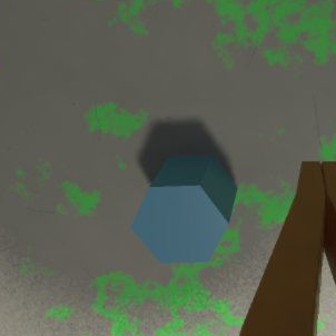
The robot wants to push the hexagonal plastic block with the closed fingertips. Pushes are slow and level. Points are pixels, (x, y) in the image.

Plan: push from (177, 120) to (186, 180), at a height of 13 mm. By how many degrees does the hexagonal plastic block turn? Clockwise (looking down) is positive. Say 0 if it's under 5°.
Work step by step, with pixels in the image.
In the image, it goes mostly down.
The center of mass is at (188, 206). Projected to the push's height, it's at (190, 200).
The push's line passes through the center of mass.
Pushing down, through the center of mass, slides it with almost no turn.
Answer: 0
